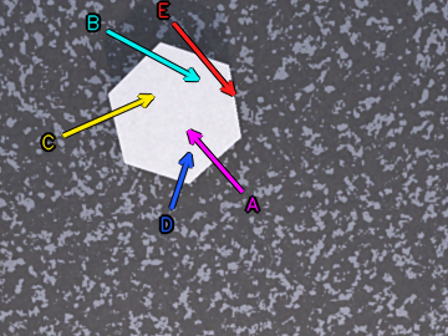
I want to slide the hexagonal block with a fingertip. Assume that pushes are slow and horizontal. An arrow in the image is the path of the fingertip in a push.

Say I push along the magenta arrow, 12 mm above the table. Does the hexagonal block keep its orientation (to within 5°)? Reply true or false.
true
